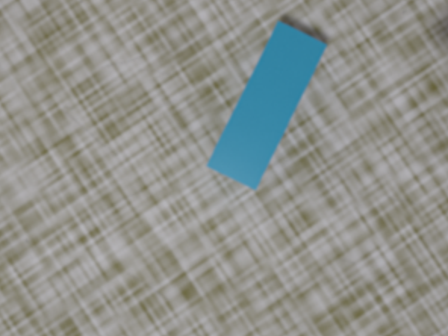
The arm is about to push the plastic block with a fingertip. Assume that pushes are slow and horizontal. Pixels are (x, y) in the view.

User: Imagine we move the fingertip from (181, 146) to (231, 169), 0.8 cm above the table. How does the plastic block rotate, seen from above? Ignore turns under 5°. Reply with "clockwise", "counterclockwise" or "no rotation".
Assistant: counterclockwise
